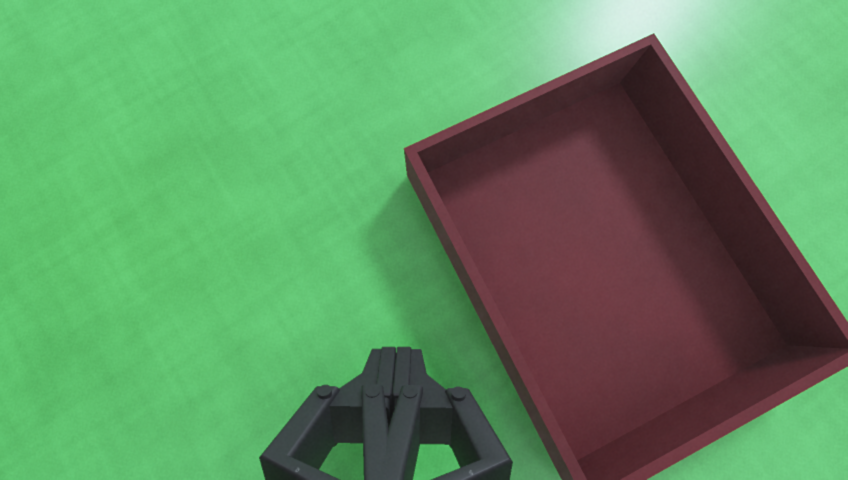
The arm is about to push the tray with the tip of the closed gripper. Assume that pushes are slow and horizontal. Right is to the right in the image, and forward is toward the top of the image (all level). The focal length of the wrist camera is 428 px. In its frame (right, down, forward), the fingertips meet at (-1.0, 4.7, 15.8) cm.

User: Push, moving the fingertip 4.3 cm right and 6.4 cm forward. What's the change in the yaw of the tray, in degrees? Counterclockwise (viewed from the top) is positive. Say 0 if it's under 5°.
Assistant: -15

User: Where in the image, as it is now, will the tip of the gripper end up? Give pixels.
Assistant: (507, 198)
